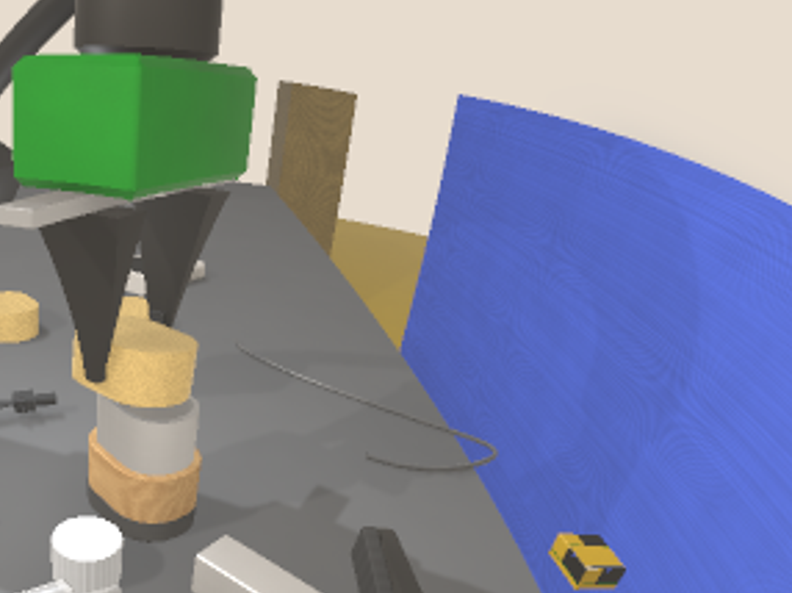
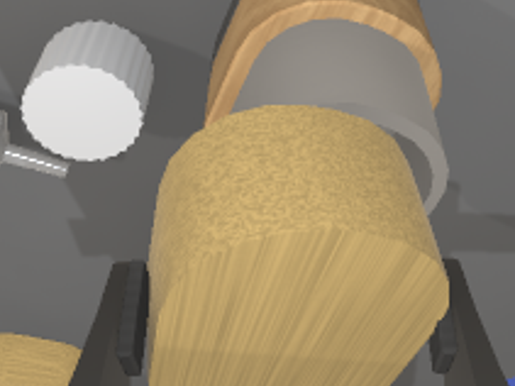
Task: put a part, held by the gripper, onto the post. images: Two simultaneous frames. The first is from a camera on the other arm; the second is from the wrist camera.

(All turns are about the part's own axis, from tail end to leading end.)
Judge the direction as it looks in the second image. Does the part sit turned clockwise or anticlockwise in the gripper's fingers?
clockwise
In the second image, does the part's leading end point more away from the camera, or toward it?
away
